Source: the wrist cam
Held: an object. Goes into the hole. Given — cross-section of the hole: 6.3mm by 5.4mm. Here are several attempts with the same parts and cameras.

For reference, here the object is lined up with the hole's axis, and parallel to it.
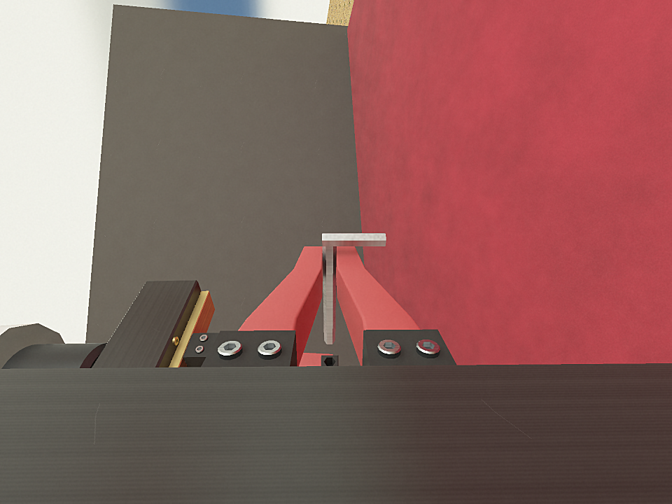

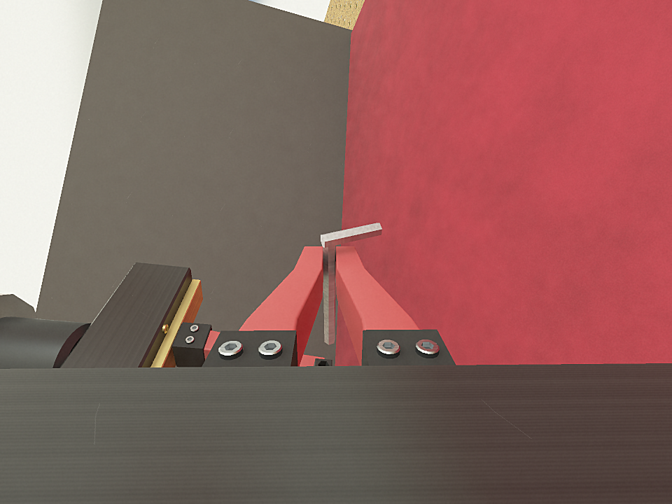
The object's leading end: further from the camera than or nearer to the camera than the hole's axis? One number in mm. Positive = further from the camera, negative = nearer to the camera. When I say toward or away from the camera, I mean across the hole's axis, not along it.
0.0
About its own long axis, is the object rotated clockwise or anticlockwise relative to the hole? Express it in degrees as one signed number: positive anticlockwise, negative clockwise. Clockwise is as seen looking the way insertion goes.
21
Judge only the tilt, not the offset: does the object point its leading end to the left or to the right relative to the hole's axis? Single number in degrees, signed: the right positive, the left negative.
9
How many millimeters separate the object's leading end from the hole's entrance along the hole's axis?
21.1 mm

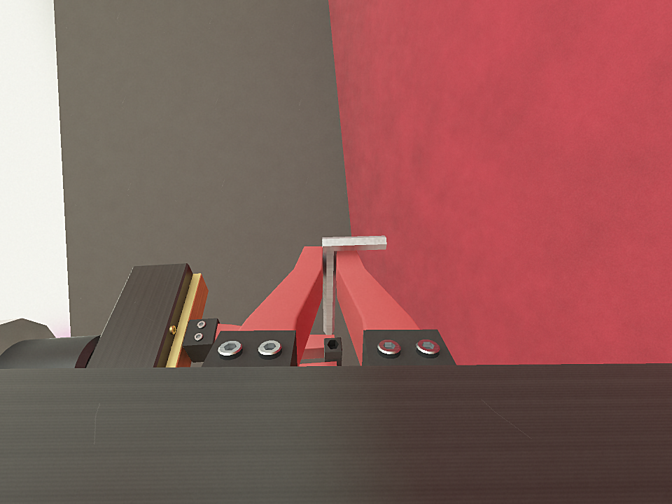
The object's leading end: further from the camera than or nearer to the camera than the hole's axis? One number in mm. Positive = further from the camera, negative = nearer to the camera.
1.8
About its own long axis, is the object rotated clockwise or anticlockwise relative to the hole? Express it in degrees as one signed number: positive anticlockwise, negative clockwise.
-1
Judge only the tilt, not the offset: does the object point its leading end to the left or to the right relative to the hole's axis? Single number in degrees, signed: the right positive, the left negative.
0
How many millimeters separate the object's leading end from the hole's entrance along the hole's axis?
10.1 mm

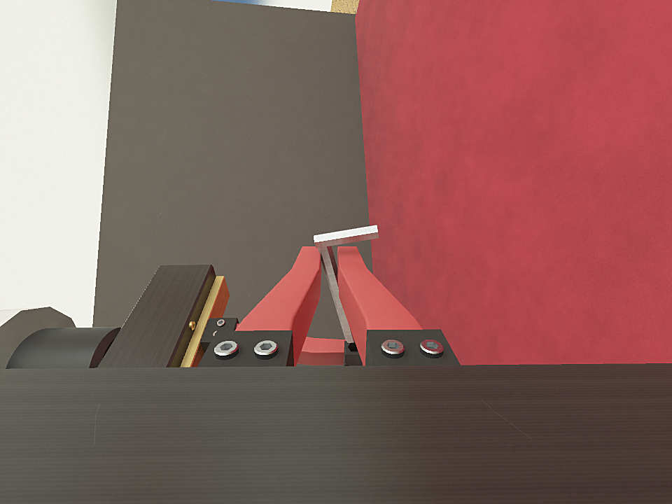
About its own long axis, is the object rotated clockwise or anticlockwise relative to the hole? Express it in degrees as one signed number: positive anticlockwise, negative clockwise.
-1
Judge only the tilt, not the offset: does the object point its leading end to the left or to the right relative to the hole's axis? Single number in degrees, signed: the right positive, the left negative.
12
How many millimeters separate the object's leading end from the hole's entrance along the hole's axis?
6.2 mm

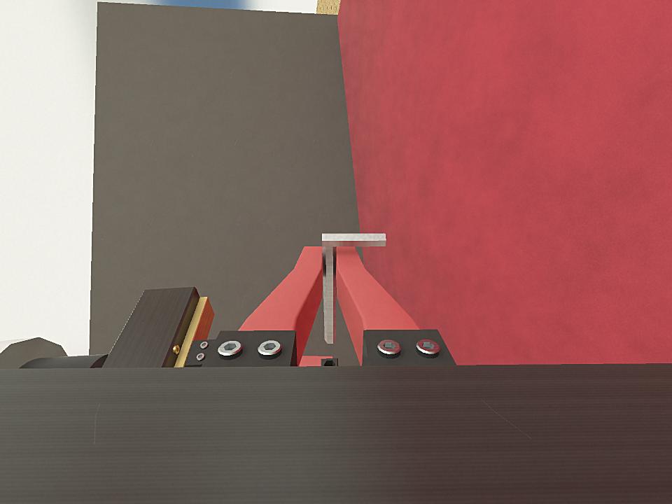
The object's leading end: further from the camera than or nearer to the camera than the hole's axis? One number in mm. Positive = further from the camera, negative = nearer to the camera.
0.9
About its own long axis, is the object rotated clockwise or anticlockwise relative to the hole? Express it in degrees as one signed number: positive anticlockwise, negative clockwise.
-1
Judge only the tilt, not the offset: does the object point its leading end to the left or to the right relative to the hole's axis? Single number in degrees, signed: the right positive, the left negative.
-1
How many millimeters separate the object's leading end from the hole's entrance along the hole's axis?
20.5 mm
